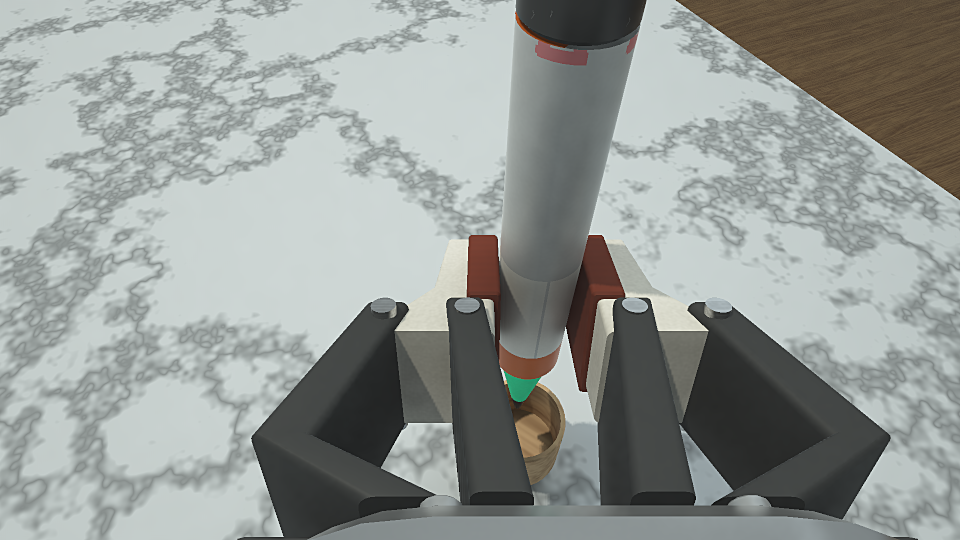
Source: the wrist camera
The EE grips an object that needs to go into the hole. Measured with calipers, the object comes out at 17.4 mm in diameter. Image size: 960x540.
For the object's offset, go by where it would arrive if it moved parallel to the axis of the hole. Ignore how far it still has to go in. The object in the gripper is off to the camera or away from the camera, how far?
Away from the camera, 4 mm.
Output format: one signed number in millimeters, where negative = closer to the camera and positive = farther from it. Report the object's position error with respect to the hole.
4
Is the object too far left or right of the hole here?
left
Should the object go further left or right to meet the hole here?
right
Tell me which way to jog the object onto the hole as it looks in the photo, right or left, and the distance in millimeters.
Right, 2 millimeters
